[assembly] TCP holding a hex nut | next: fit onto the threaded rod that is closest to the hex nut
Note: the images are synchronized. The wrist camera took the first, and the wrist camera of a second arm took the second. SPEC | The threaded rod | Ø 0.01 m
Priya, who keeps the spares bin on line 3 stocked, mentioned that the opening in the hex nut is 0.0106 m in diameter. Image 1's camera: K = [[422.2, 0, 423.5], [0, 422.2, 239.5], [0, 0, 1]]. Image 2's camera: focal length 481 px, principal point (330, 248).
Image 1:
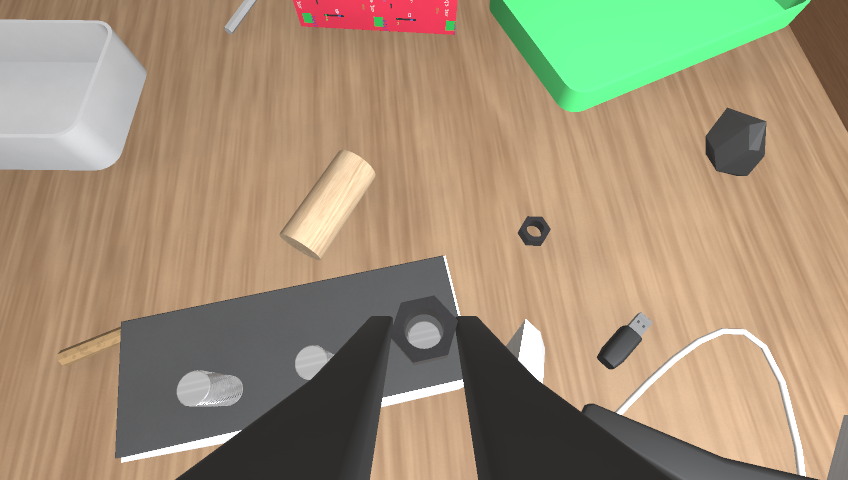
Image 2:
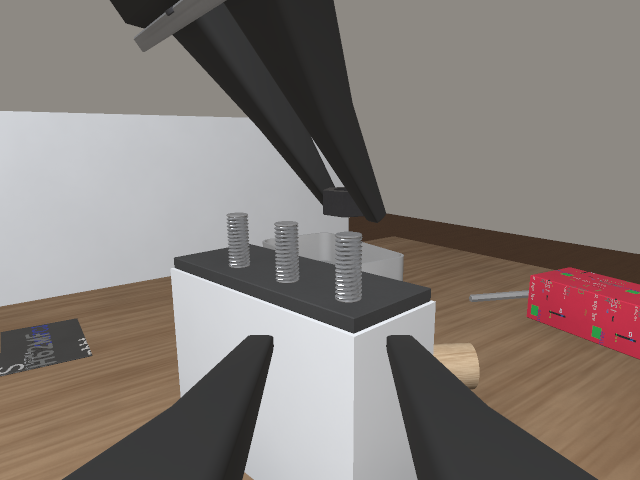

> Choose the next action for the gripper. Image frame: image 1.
It's lined up and straight, so push it straight on.
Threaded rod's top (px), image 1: (424, 337)
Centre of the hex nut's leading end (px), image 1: (424, 333)
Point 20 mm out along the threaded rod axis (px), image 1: (423, 325)
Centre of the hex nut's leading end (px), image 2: (348, 213)
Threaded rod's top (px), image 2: (348, 233)
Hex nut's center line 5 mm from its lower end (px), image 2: (348, 199)
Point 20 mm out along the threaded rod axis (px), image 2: (348, 176)
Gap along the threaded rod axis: 7.3 mm
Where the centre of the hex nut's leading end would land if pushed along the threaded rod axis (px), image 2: (348, 234)
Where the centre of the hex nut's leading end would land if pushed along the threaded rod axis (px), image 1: (424, 337)
